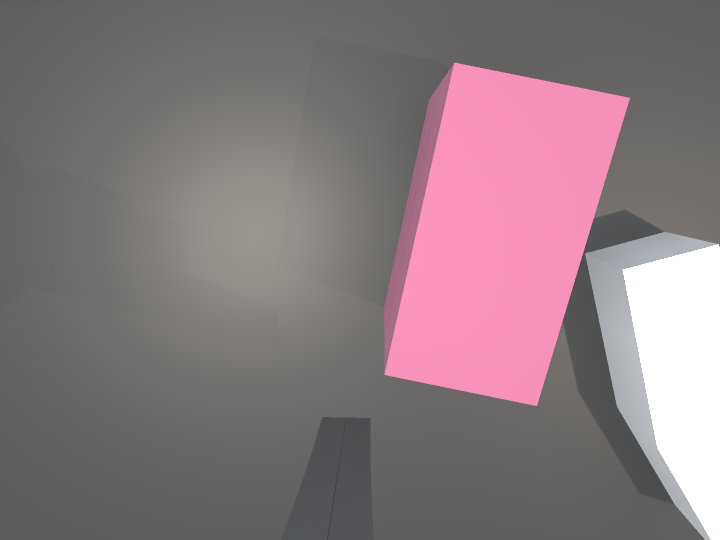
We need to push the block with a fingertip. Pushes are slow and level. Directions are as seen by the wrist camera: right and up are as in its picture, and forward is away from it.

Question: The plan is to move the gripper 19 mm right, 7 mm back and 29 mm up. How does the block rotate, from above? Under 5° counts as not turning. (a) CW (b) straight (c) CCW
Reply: b
